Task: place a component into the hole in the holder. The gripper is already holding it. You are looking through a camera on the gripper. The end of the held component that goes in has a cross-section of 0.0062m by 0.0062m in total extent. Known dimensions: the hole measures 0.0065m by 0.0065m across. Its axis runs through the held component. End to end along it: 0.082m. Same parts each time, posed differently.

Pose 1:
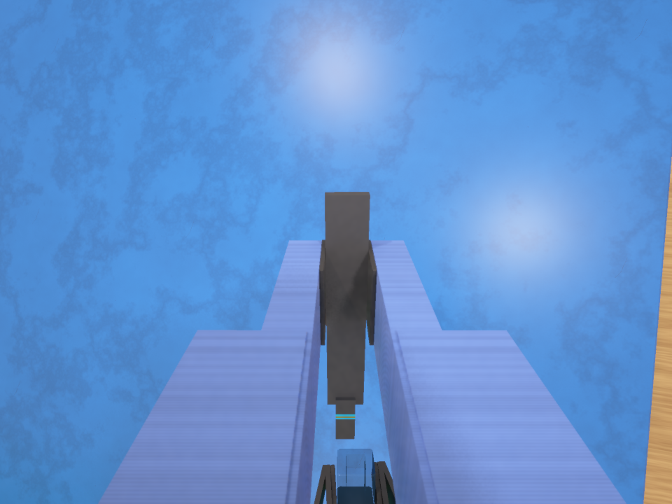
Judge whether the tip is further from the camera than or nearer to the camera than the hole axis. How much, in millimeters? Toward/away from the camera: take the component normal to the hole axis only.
nearer, 0.4 mm
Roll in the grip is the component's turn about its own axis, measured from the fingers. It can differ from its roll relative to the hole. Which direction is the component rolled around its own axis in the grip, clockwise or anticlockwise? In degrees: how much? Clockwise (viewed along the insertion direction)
0 deg
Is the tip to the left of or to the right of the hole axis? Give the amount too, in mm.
left, 3.7 mm
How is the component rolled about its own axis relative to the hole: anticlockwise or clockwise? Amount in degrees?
0 deg
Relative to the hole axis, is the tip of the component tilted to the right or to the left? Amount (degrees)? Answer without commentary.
0 deg
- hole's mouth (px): [355, 461]
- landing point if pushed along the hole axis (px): [344, 461]
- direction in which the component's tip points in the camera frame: [0.00, 0.92, 0.39]

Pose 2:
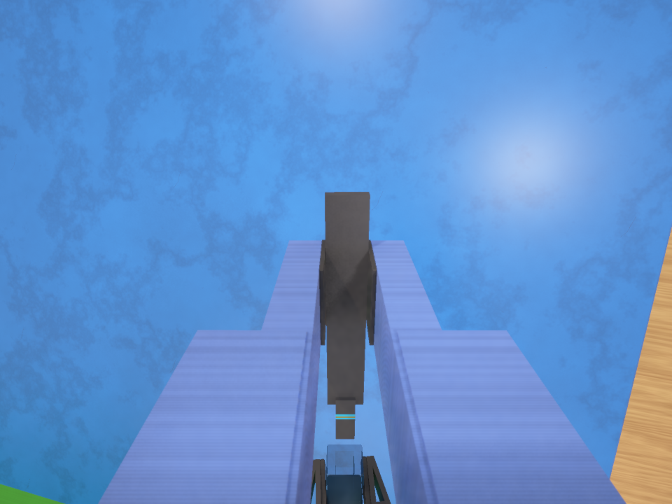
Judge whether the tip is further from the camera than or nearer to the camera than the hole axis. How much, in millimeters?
0.0 mm
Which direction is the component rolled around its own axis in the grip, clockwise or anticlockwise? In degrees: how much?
0 deg
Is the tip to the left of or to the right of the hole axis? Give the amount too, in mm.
0.0 mm
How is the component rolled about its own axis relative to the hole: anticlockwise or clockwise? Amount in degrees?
0 deg
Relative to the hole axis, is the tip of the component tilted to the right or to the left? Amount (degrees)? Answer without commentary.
0 deg
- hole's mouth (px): [344, 458]
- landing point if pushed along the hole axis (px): [344, 458]
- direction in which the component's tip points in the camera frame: [0.00, 0.92, 0.39]
